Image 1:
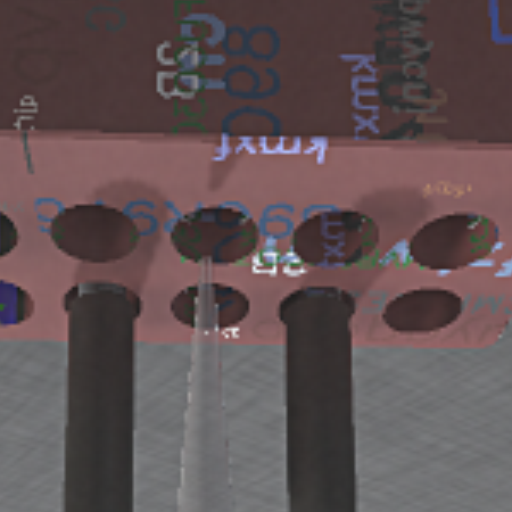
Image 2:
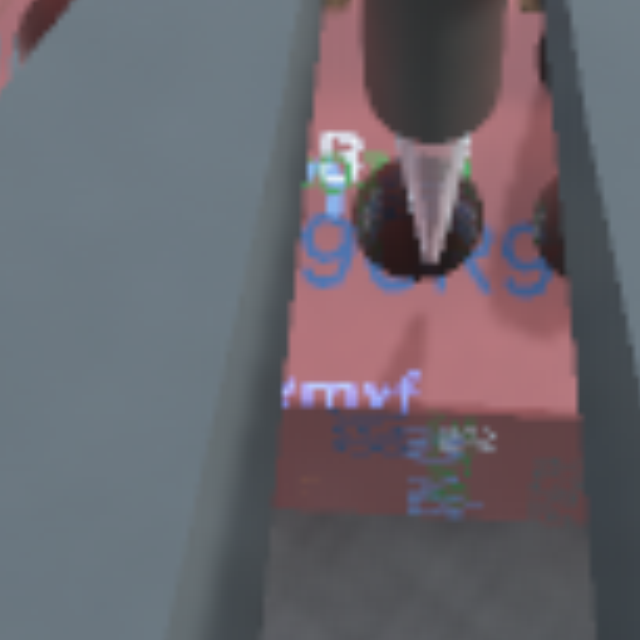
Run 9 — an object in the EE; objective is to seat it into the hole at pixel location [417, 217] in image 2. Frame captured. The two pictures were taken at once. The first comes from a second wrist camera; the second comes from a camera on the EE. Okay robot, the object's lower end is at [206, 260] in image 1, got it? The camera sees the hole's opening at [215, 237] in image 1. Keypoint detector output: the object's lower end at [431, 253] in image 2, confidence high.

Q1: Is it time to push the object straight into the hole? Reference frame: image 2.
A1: Not yet. Move the object 7 mm away from the camera. Then guide it straight in.
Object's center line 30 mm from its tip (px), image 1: [206, 451]
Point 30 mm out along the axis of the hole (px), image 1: [216, 416]
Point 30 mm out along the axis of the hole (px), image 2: [416, 106]
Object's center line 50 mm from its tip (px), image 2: [433, 50]
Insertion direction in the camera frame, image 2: [0.02, 0.47, 0.88]
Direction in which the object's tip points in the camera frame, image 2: [0.02, 0.47, 0.88]
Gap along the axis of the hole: 9 mm
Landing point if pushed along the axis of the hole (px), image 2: [431, 282]
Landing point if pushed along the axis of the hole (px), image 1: [206, 206]
